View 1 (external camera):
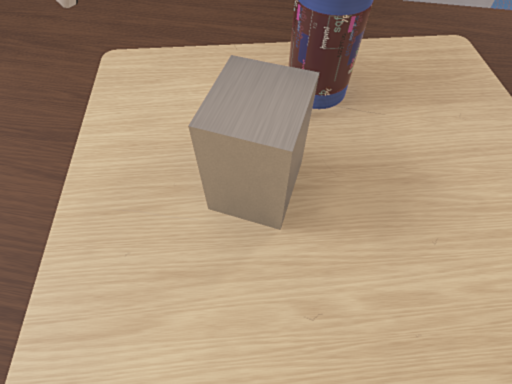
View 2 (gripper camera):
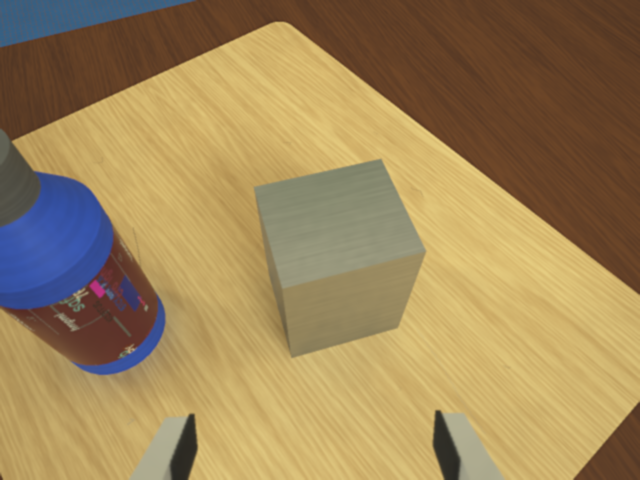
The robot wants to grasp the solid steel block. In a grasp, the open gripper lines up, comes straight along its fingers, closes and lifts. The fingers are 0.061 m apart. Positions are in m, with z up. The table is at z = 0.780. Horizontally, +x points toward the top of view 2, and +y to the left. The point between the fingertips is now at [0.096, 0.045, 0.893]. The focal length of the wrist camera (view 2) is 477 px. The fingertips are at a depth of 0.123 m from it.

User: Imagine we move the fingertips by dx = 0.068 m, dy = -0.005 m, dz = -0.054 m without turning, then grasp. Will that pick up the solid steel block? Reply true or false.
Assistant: false

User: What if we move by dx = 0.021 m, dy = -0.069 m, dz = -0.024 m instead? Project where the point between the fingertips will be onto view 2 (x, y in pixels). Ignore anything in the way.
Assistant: [527, 376]

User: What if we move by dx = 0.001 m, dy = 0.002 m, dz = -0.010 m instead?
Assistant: [308, 432]

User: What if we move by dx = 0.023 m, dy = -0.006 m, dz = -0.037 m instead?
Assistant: [333, 382]

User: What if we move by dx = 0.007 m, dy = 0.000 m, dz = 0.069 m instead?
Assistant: [314, 279]

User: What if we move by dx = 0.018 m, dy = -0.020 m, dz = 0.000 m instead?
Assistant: [386, 361]

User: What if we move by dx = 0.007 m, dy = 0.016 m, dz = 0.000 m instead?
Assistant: [254, 402]

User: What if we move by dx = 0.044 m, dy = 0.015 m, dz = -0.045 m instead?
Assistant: [278, 334]
